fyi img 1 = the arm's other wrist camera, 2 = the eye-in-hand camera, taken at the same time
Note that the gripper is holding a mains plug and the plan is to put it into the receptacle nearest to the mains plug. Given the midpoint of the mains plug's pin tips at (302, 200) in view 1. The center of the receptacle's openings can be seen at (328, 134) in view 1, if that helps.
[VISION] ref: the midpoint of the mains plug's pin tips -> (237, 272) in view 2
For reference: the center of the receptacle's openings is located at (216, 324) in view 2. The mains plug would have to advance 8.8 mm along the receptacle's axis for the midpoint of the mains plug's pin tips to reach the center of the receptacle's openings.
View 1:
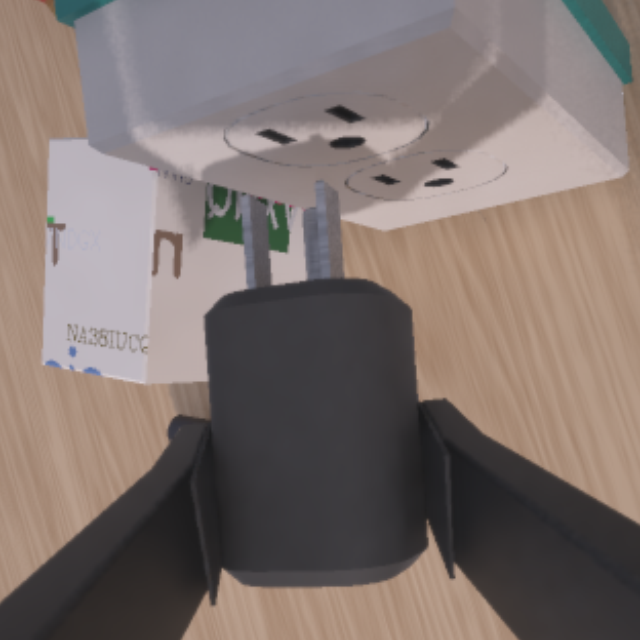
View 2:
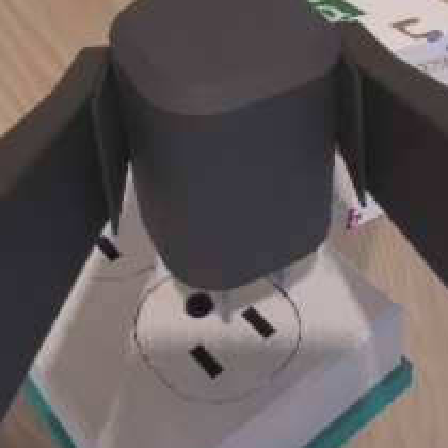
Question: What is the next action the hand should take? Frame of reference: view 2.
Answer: Swing the mains plug's tail end 3 degrees to the far side, pivoting on its tip. Turn it 12 degrees counterclockwise, as seen from its tail end. Shift the mains plug 5.3 mm left and 4.6 mm to the near side. Then guide it straight in.
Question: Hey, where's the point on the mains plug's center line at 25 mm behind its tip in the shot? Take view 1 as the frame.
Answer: (313, 352)
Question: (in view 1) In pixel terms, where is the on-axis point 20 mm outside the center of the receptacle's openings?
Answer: (341, 261)
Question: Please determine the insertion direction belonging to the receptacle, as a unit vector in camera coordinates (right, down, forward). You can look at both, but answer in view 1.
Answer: [-0.10, -0.99, -0.05]
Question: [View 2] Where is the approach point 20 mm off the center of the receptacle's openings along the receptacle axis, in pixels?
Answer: (207, 257)
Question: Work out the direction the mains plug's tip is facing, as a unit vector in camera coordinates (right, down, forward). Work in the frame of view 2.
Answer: [0.02, 0.77, 0.64]
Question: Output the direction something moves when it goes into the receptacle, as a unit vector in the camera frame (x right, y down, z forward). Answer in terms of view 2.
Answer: [0.06, 0.80, 0.60]
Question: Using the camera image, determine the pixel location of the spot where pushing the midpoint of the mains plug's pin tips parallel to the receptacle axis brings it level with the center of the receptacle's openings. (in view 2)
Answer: (240, 300)
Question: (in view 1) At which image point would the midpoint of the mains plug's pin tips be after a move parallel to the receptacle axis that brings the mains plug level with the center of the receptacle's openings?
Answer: (296, 146)
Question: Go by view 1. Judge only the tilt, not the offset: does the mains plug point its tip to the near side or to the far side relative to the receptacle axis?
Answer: Far side
